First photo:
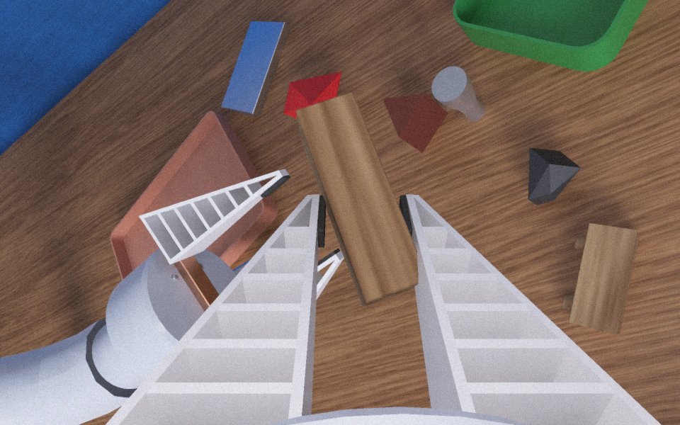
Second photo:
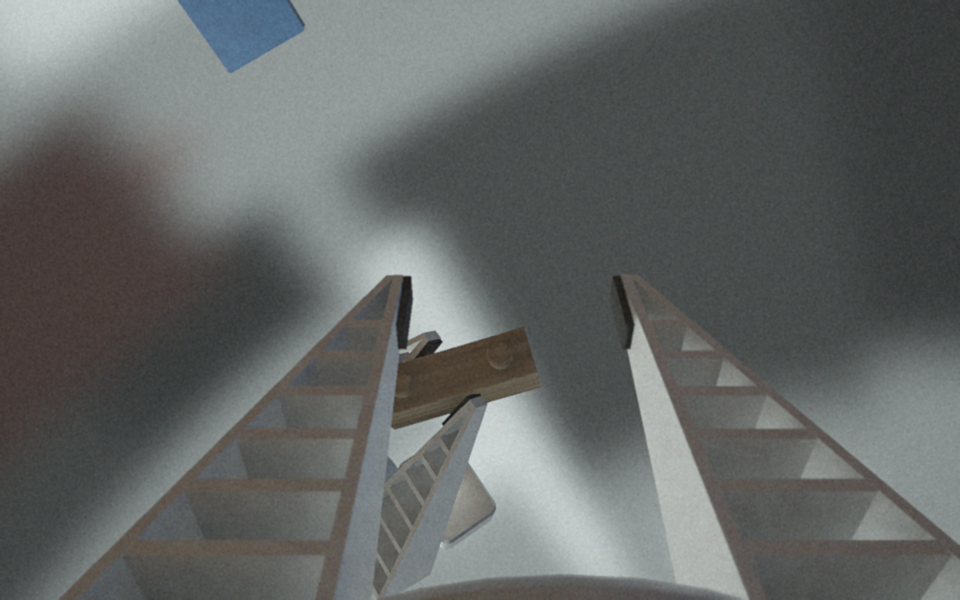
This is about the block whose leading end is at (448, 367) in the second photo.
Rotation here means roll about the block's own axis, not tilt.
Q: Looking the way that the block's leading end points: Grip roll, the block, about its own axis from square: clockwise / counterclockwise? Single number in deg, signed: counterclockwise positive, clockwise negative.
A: 20

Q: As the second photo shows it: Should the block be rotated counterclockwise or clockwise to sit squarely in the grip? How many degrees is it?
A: 20° counterclockwise

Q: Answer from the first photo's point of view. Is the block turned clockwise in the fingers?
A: no
